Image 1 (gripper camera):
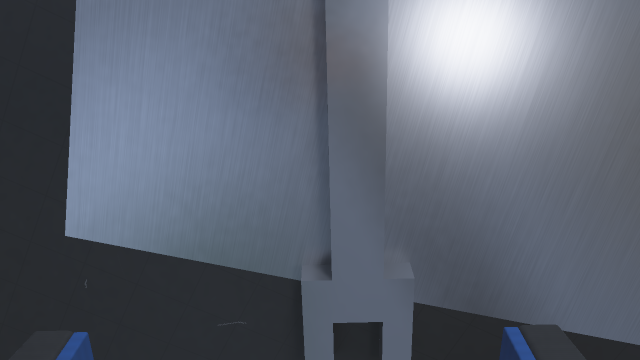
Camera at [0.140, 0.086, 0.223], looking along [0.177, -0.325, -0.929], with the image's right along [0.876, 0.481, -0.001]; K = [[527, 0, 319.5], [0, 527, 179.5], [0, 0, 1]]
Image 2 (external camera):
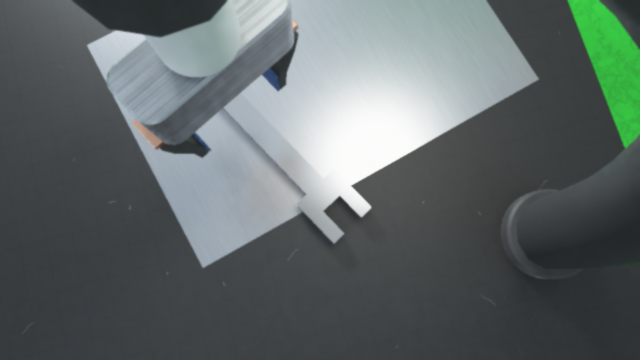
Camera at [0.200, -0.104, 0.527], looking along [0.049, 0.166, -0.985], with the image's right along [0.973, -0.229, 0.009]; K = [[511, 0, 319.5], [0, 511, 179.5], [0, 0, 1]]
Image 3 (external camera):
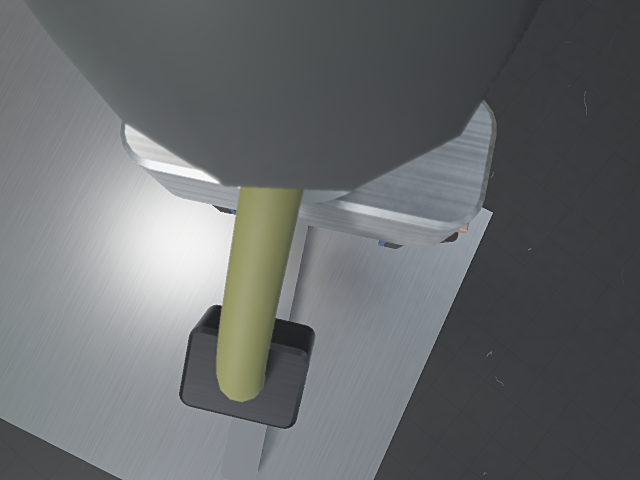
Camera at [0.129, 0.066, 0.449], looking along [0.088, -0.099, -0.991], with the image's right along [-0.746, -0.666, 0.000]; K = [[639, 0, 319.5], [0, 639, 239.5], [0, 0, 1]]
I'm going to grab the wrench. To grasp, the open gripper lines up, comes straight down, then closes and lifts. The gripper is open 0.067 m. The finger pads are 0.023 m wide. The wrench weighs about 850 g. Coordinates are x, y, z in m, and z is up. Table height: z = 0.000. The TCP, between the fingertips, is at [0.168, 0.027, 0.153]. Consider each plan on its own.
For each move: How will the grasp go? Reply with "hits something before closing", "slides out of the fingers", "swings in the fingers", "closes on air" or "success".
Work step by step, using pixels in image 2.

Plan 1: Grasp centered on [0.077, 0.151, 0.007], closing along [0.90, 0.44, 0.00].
Open fingertips: [122, 80] and [173, 43]
Their height above the table: 0.007 m
Way in: a finger hits the wrench at [166, 32].
Answer: hits something before closing

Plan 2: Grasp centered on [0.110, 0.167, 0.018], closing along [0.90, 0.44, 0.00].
Open fingertips: [147, 56] and [198, 19]
Their height above the table: 0.018 m
Way in: clear.
Between the pads: nothing. They close 0.004 m short of it.
Answer: closes on air
